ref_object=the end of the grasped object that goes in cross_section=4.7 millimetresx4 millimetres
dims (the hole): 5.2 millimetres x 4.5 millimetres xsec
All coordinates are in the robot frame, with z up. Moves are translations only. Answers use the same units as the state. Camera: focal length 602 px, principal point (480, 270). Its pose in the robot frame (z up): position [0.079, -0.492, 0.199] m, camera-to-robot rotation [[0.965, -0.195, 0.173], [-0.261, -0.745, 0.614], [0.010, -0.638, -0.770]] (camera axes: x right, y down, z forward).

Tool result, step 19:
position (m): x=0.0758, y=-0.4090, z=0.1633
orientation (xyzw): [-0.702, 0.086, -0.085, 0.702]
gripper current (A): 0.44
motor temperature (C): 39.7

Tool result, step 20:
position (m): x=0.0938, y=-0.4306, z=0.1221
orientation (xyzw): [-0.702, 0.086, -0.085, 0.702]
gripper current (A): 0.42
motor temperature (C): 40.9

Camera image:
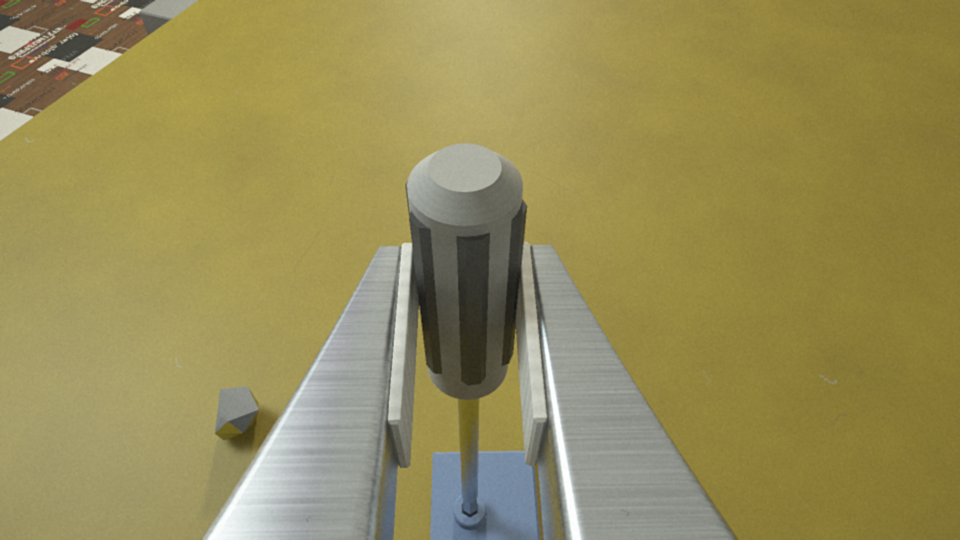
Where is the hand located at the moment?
x=0.0938, y=-0.4306, z=0.1221
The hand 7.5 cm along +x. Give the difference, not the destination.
x=0.0750, y=0.0000, z=0.0000
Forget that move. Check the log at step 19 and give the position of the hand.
x=0.0758, y=-0.4090, z=0.1633
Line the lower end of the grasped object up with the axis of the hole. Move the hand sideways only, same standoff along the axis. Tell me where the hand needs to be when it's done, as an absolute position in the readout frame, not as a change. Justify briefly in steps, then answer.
Now at x=0.0938, y=-0.4306, z=0.1221
Move by x=0.0000, y=-0.0001, z=0.0000
x: 0.0938 + 0.0000 = 0.0938
y: -0.4306 - 0.0001 = -0.4307
z: 0.1221 + 0.0000 = 0.1221
So: x=0.0938, y=-0.4307, z=0.1221
